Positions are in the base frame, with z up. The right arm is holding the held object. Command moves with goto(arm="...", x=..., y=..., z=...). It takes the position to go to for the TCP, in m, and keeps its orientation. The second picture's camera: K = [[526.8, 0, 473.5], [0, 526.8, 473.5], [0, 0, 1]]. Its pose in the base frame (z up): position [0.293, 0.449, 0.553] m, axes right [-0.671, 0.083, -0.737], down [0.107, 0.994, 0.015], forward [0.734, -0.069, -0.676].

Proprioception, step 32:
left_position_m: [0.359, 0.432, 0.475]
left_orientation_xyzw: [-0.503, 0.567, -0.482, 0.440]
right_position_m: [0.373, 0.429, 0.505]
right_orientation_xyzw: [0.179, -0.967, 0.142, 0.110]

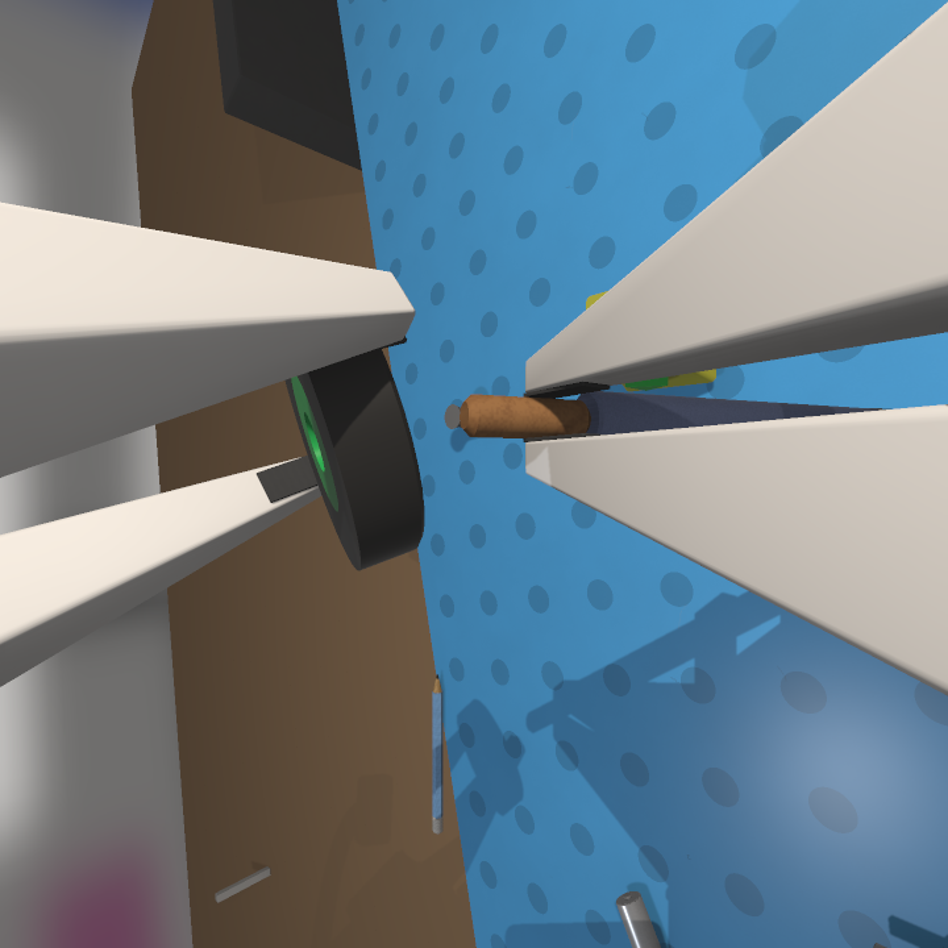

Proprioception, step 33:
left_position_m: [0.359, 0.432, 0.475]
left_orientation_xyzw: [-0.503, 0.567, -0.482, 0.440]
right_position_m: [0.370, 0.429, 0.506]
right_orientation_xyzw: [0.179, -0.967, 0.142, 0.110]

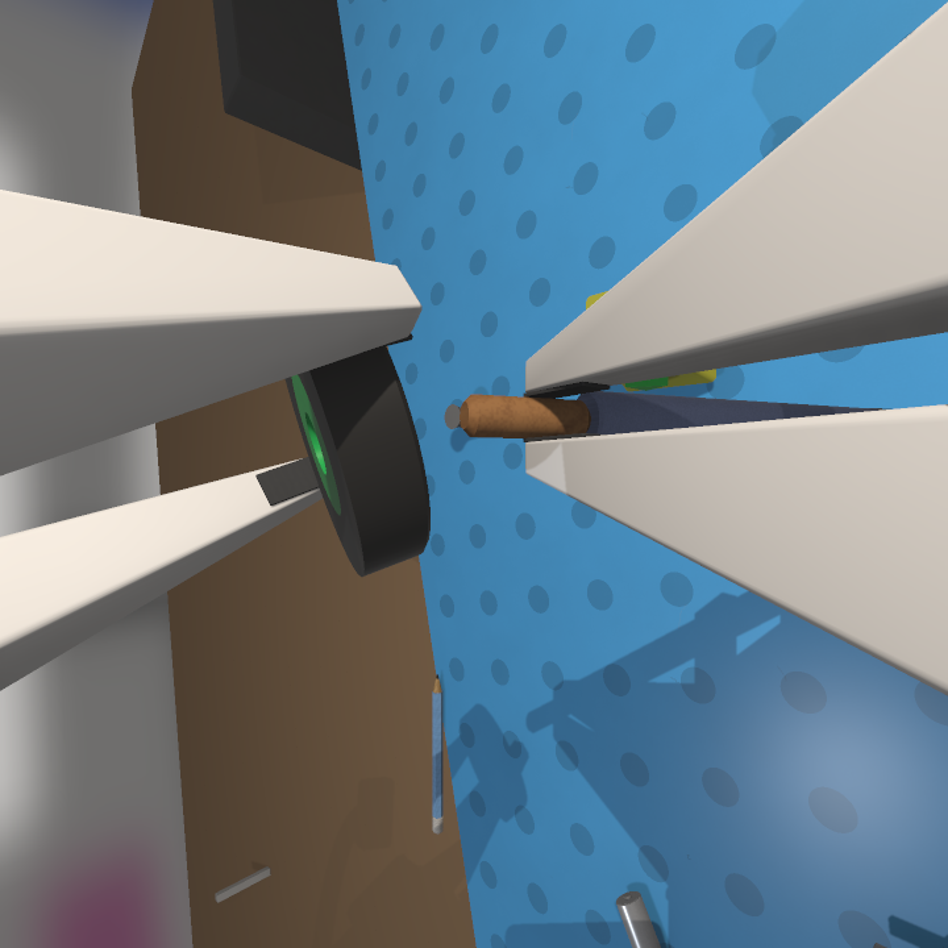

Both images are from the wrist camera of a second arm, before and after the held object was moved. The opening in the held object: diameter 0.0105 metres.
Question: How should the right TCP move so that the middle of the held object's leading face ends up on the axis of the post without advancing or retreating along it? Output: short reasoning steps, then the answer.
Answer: Now at [0.370, 0.429, 0.506]
Move by [0.003, -0.003, -0.001]
x: 0.370 + 0.003 = 0.373
y: 0.429 - 0.003 = 0.426
z: 0.506 - 0.001 = 0.505
So: goto(arm="right", x=0.373, y=0.426, z=0.505)
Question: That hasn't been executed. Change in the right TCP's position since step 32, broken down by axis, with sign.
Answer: [-0.003, 0.000, 0.001]
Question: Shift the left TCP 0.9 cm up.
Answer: goto(arm="left", x=0.359, y=0.432, z=0.484)
